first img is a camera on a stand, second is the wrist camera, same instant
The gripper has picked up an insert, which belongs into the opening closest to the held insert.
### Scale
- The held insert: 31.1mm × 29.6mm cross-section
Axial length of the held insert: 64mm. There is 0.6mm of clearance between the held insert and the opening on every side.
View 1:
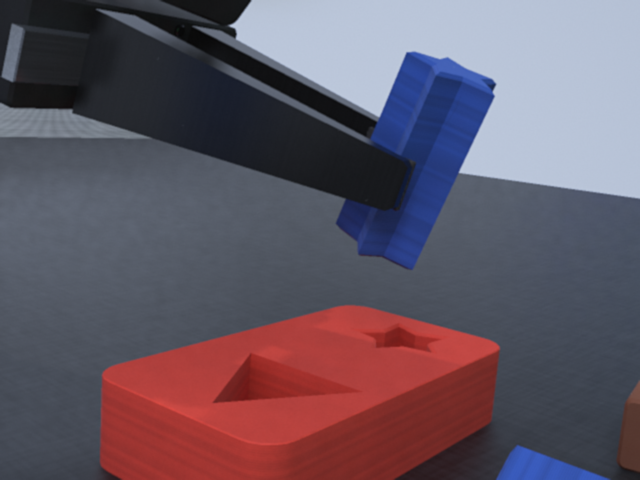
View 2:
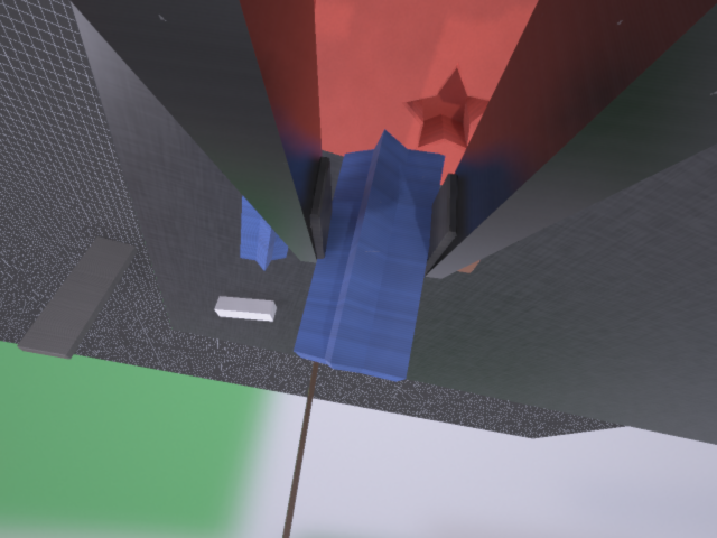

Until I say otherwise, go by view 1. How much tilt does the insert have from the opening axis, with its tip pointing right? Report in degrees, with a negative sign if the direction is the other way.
-18
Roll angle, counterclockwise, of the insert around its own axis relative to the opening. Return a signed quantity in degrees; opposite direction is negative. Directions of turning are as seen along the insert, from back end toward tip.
11
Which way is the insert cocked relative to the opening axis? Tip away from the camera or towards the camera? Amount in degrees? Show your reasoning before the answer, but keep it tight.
If it were straight, the insert would be seen about 80° from end-on
It's seen about 67° from end-on
Its back end leans 80 - 67 = 13° towards the camera, so its tip points away from the camera
=> away, 13 degrees
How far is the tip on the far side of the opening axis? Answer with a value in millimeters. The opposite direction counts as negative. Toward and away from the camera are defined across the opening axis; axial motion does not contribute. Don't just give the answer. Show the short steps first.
View 1: tip at x=378, y=246, opening at x=401, y=337
View 2: tip at x=396, y=160, opening at x=448, y=117
Let g be the gap along the axis, d the offset away from view 1's camera, and s the offset to the right in view 1
s ≈ -11.0 mm
In view 1 it looks 29.8 mm out along the axis: 0.96 g + 0.29 d + 0.01 s = 29.8
In view 2 it looks -17.0 mm across the axis (right is positive): 1.0 d - 0.02 s = -17.0
Solving: g = 36.4 mm, d = -17.2 mm
=> -17.2
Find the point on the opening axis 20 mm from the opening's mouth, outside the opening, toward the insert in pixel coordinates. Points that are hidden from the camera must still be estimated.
x=406, y=284
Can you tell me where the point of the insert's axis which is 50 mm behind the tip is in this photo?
x=438, y=111
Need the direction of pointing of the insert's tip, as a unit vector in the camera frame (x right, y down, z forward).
[-0.34, 0.84, 0.42]
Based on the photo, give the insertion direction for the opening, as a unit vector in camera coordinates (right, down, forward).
[-0.07, 0.98, 0.18]
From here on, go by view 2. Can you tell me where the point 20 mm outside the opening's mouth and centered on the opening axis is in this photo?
x=451, y=148
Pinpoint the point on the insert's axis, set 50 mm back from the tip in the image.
x=362, y=316
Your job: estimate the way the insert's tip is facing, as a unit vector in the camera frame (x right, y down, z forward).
[0.22, -0.95, 0.23]
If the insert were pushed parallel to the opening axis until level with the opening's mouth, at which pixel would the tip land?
x=398, y=101
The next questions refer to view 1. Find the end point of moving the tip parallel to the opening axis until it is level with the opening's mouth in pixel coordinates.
x=369, y=348
